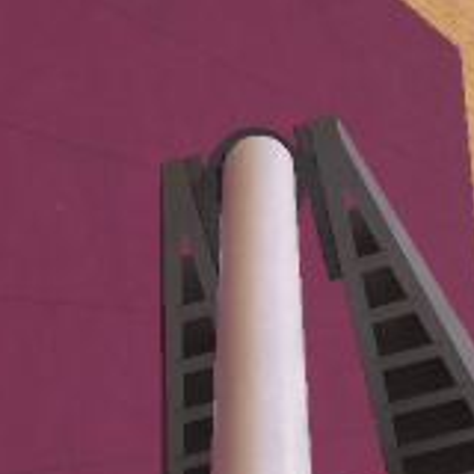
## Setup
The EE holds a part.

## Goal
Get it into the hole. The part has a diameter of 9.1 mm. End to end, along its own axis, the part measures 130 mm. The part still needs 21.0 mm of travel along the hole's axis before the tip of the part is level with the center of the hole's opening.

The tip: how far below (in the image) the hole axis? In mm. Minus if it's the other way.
-2

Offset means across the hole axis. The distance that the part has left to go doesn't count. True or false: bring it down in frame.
True

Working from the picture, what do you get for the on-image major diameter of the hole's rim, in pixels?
89 px

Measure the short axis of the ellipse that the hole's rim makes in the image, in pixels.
82 px

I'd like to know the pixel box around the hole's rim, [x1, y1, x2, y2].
[213, 138, 296, 227]

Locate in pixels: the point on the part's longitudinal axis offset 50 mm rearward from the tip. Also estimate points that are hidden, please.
(260,369)

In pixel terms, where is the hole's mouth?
(255,183)

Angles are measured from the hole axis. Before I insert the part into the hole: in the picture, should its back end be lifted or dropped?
Lifted

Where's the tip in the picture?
(258,171)

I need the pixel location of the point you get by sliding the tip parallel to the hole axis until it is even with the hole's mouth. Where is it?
(259,169)

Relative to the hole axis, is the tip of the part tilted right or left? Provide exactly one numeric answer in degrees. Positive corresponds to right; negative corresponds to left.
-1

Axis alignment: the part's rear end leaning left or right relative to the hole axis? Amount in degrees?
Right, 1°

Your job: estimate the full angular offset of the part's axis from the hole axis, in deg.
21°
